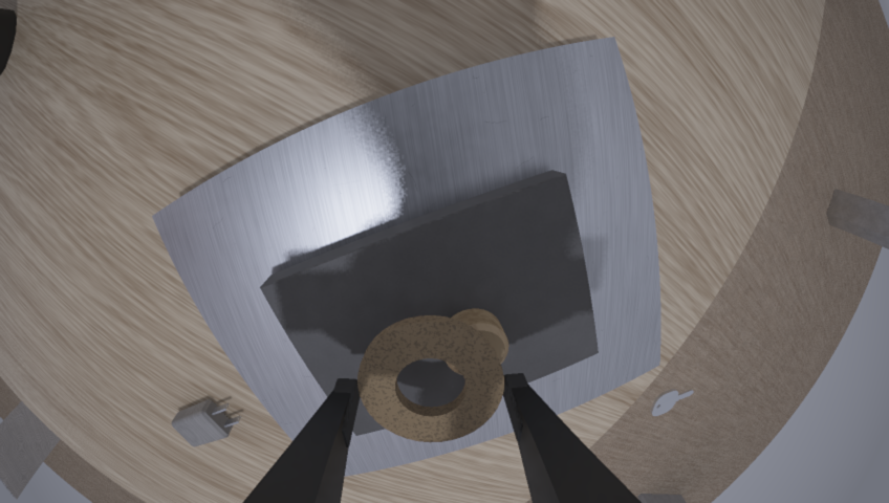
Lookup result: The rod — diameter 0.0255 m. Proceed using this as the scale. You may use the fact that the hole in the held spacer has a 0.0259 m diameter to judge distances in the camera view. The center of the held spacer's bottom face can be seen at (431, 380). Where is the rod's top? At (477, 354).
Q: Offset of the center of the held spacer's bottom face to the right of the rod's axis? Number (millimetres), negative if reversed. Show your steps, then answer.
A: Leading end at (431, 380), rod at (477, 354)
Gap along the axis ≈ 4.4 mm
Pushed straight on, it lands at (430, 372)
Its miss has a component of 50.7 px to the left
Scale that way ≈ 2.6 px/mm
Offset = 50.7 / 2.6 = 19.5 mm
Answer: -19.5
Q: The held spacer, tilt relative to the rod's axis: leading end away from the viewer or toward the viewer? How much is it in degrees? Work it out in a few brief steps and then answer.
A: Leading end at (431, 380)
10 mm back along its center line: (430, 394)
If it were straight, that would be at (433, 397)
The difference has a component of 3.0 px toward the viewer
At about 2.04 px/mm, that's 3.0 / 2.04 = 1.5 mm
Its back end leans asin(1.5 / 10) = 9° that way, so its leading end points away from the viewer
Answer: 9° away
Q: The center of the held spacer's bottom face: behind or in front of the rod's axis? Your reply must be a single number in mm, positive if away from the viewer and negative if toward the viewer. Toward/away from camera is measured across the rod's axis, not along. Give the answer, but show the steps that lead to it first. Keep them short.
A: Leading end at (431, 380), rod at (477, 354)
Gap along the axis ≈ 4.4 mm
Pushed straight on, it lands at (430, 372)
Its miss has a component of 8.6 px away from the viewer
Scale that way ≈ 2.02 px/mm
Offset = 8.6 / 2.02 = 4.3 mm
Answer: 4.3
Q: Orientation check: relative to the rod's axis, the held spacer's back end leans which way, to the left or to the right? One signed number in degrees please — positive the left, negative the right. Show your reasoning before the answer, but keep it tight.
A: Leading end at (431, 380)
10 mm back along its center line: (430, 394)
If it were straight, that would be at (433, 397)
The difference has a component of 1.8 px to the left
At about 2.82 px/mm, that's 1.8 / 2.82 = 0.6 mm
Its back end leans asin(0.6 / 10) = 3° that way, so its leading end points to the right
Answer: 3
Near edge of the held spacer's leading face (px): (416, 316)
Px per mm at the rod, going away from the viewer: 2.1
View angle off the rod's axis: 37°
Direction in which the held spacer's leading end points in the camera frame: [-0.01, -0.19, 0.98]
